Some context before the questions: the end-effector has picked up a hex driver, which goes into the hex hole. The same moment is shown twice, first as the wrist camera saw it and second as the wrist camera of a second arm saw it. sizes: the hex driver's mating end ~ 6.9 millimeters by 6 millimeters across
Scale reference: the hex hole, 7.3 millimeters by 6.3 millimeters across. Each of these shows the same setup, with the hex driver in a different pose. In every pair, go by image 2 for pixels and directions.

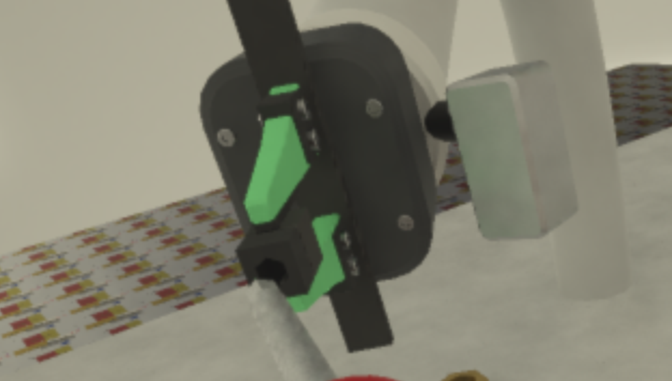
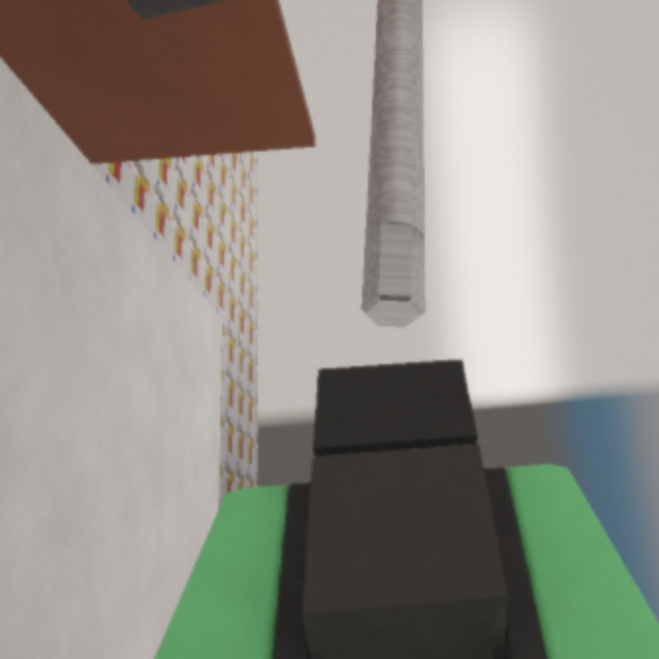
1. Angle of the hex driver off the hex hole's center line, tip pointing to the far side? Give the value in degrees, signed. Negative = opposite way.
21
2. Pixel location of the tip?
(393, 314)
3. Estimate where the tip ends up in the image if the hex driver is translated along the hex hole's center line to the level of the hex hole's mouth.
(399, 403)

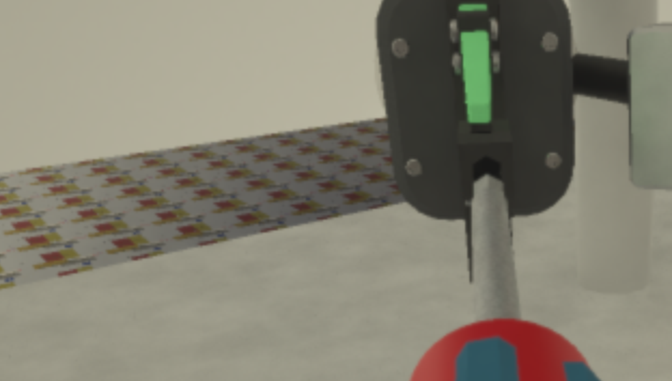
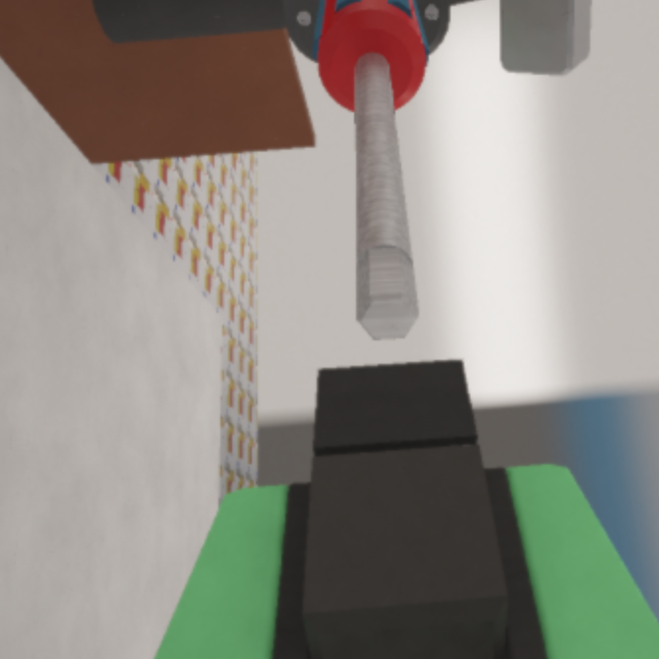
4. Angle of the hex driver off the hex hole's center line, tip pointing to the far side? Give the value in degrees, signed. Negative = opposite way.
0
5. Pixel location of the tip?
(388, 319)
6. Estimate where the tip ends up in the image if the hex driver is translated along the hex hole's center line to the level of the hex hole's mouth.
(393, 412)

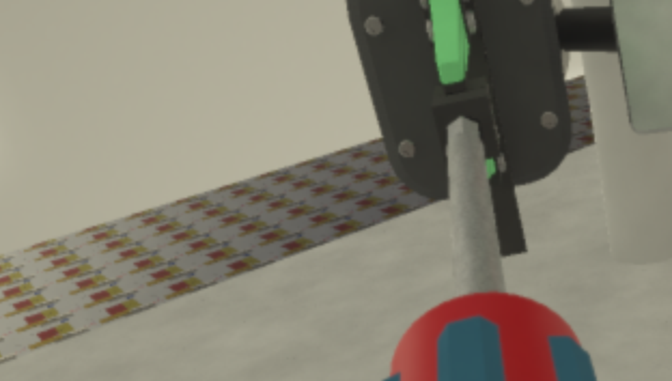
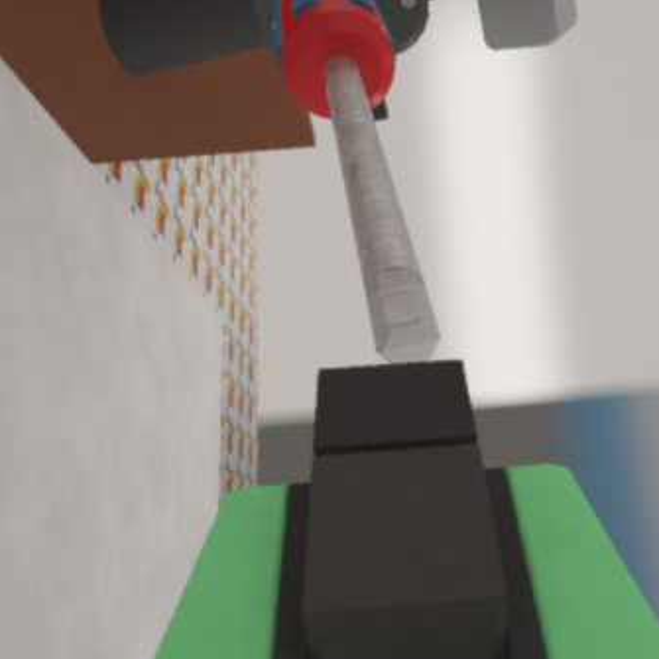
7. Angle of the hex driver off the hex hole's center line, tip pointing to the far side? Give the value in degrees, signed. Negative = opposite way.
1
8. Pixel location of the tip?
(409, 347)
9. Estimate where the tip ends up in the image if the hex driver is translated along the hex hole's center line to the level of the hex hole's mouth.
(415, 412)

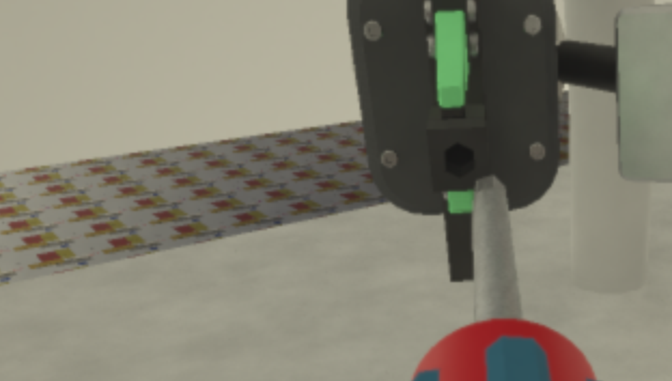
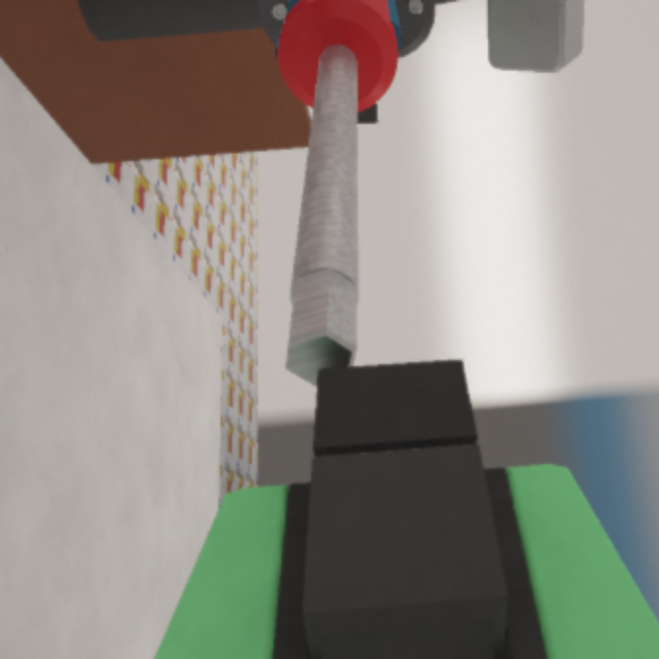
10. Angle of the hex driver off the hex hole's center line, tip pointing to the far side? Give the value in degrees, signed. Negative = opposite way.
0
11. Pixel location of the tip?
(320, 361)
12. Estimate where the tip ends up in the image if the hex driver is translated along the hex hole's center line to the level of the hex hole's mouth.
(320, 369)

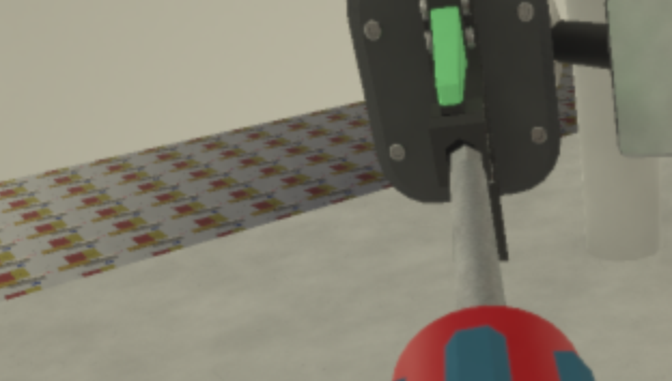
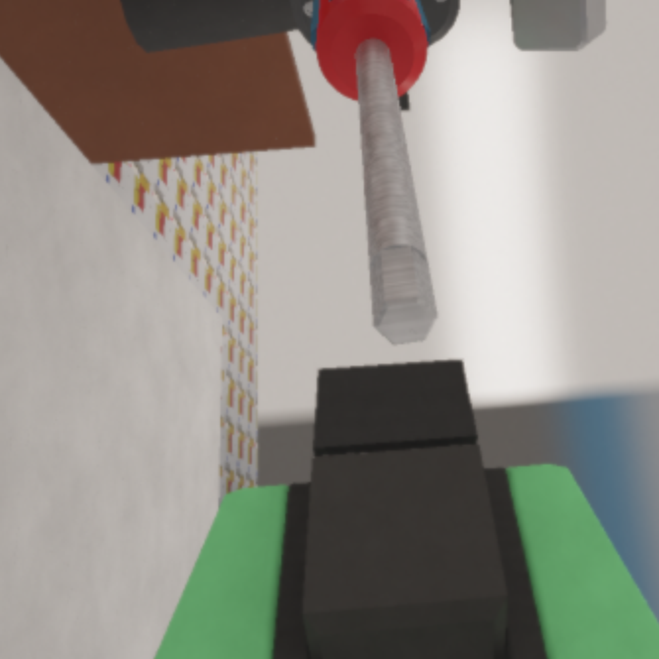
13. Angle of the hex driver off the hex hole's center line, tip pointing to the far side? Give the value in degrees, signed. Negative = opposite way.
2
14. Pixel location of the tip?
(405, 323)
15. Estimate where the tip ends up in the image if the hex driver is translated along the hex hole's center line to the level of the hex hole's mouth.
(413, 400)
